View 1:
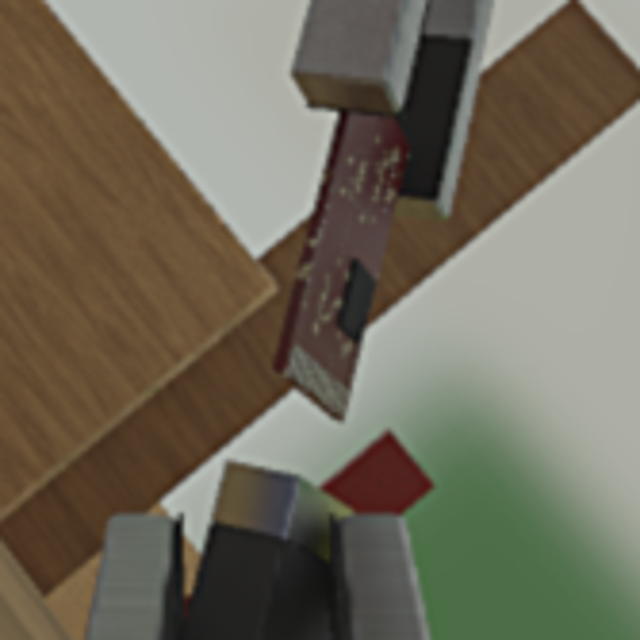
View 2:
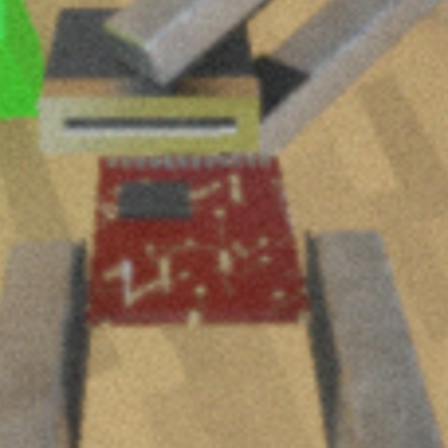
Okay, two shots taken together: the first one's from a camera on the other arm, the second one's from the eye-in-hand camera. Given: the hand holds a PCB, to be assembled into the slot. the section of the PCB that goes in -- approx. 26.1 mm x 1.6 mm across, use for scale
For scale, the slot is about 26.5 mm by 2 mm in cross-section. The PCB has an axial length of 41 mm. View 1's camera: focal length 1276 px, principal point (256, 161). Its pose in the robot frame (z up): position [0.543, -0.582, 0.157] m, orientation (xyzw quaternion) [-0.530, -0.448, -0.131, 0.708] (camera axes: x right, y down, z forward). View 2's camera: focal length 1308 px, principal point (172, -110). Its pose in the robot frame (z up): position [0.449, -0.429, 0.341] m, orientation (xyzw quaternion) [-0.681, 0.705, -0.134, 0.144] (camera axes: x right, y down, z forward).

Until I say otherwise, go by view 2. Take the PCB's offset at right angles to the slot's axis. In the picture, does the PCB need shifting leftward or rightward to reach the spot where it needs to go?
It needs shifting leftward.
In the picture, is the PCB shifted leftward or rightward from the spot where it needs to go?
It's shifted rightward.
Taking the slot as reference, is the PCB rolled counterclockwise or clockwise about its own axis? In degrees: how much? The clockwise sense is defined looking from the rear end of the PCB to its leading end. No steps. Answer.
1° clockwise
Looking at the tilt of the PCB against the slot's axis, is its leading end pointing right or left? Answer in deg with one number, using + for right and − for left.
-1
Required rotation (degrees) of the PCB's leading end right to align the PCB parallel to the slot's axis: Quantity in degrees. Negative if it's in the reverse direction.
+1
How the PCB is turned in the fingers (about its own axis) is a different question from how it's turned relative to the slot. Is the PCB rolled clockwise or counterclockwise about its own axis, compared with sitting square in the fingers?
Clockwise
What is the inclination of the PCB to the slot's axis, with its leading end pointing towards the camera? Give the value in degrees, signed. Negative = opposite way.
-1
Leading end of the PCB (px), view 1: (309, 398)
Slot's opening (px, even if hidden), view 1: (303, 494)
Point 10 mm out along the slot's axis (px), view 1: (321, 417)
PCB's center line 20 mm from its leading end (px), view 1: (346, 249)
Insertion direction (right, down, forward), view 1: [-0.25, 0.91, -0.34]
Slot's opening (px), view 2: (149, 125)
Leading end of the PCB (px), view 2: (188, 159)
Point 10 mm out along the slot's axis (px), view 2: (148, 155)
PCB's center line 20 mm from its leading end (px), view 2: (193, 228)
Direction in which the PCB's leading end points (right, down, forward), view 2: [-0.02, -0.27, 0.96]
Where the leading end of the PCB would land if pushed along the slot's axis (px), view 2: (187, 125)
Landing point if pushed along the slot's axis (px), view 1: (288, 485)
